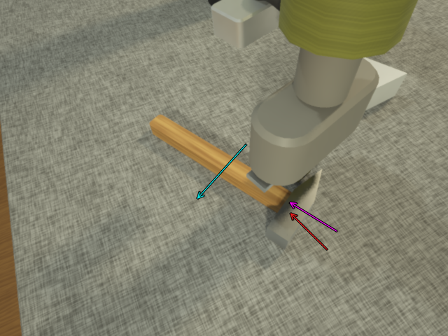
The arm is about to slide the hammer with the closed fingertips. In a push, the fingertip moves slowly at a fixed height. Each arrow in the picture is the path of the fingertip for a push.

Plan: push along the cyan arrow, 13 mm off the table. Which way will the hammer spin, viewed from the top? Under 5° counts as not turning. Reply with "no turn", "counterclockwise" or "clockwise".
counterclockwise
